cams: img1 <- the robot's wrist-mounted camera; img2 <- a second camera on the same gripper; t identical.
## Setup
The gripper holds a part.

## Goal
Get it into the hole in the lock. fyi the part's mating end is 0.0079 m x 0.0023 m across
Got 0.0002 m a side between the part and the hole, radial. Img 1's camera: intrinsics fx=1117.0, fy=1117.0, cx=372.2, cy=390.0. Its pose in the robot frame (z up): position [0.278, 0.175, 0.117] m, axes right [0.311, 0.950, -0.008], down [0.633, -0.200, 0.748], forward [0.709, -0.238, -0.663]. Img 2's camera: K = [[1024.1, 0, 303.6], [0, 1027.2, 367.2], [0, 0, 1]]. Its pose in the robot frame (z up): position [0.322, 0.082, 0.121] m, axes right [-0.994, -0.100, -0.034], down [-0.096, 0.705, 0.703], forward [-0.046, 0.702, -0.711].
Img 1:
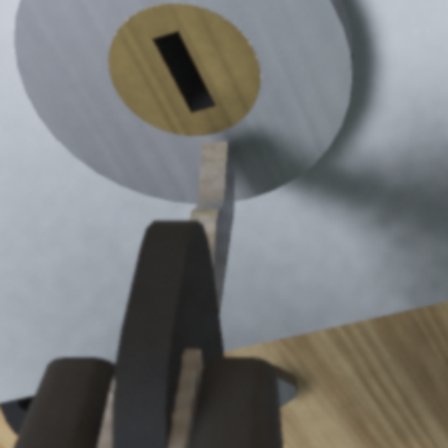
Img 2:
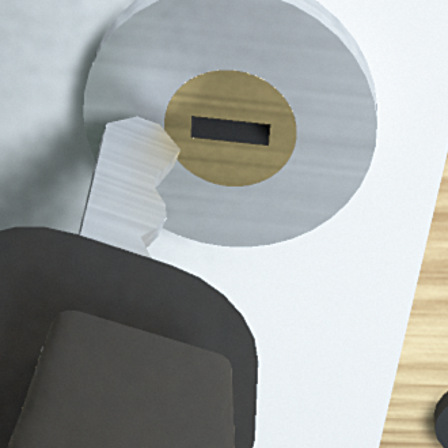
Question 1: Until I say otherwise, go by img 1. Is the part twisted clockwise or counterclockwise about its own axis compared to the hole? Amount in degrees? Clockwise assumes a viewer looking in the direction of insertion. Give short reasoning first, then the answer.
Across its tip, its midline runs from x=209, y=157 to x=233, y=157
Matched to the hole, that would run from x=210, y=160 to x=232, y=153
So it's rolled about 18° clockwise
So: 18 degrees clockwise
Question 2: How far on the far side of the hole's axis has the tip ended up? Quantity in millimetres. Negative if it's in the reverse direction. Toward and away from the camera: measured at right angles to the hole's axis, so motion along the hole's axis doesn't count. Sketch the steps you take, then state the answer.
Img 1: tip at x=221, y=157, hole at x=185, y=72
Img 2: tip at x=145, y=129, hole at x=230, y=130
Let g be the gap along the axis, d the offset away from img 1's camera, and s the offset to the right in img 1
s ≈ 4.8 mm
In img 1 it looks 6.7 mm out along the axis: 0.56 g + 0.83 d - 0.03 s = 6.7
In img 2 it looks 1.4 mm out along the axis: 0.53 g - 0.4 d + 0.74 s = 1.4
Solving: g = 1.4 mm, d = 7.3 mm
So: 7.3
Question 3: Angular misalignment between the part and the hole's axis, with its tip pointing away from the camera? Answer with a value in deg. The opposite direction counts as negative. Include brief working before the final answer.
If it were straight, the part would be seen about 37° from end-on
It's seen about 35° from end-on
Its tail end leans 37 - 35 = 2° towards the camera, so its tip points away from the camera
So: 2
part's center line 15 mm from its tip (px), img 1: x=205, y=256
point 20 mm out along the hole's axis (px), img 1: x=155, y=213
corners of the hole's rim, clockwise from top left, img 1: x=151, y=38, x=178, y=30, x=216, y=105, x=191, y=113
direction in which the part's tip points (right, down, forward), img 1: [0.00, -0.72, 0.69]
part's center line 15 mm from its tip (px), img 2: x=127, y=219
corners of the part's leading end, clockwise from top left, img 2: x=137, y=116, x=159, y=124, x=152, y=142, x=130, y=134
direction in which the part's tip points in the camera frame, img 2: [0.00, -0.72, 0.69]
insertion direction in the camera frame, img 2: [0.03, -0.70, 0.71]
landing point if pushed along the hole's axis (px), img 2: x=147, y=121
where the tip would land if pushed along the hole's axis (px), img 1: x=223, y=147
